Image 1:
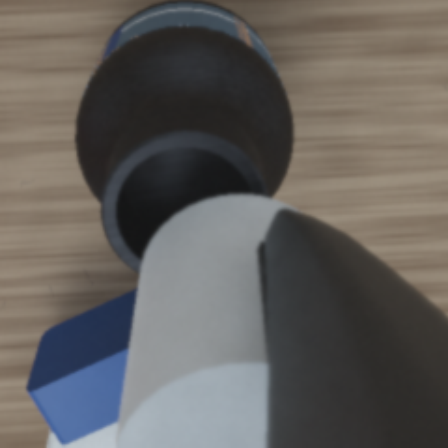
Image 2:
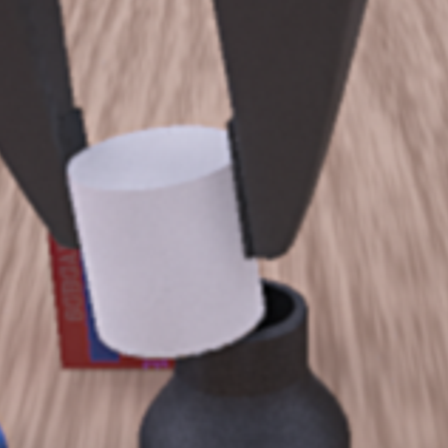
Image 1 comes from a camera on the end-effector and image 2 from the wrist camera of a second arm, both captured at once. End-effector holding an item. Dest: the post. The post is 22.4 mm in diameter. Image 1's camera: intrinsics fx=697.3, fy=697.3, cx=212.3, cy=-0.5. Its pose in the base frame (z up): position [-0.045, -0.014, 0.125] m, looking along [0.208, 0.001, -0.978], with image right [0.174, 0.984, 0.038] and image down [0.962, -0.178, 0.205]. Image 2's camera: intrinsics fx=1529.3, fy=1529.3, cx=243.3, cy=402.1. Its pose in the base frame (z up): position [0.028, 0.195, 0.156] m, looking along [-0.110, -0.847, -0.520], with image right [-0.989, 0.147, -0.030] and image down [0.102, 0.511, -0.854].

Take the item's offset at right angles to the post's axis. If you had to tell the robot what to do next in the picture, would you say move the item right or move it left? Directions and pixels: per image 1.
I'd say move it left.
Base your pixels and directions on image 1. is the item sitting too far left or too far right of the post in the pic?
too far right
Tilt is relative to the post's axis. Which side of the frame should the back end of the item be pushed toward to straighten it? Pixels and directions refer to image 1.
Right
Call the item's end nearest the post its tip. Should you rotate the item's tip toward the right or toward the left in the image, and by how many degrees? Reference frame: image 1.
Toward the left, 3°
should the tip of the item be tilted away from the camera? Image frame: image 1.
yes
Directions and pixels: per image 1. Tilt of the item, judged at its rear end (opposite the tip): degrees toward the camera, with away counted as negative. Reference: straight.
-5°
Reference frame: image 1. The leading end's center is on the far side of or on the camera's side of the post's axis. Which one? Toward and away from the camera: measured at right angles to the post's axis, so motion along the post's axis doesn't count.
Far side
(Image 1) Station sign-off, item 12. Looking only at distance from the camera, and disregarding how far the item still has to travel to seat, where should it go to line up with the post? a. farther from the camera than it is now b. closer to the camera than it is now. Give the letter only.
b
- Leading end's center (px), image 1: x=239, y=279
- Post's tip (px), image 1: x=185, y=212
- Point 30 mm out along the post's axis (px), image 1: x=185, y=379
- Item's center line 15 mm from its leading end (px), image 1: x=244, y=370
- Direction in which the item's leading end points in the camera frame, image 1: [0.00, -0.30, 0.95]
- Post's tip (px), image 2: x=239, y=306
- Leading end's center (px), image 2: x=180, y=319
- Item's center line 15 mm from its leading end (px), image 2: x=166, y=231
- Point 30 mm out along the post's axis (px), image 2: x=233, y=131
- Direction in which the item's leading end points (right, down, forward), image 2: [0.13, 0.87, 0.48]
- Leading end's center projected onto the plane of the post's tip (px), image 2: x=181, y=328
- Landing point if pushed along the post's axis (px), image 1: x=238, y=272
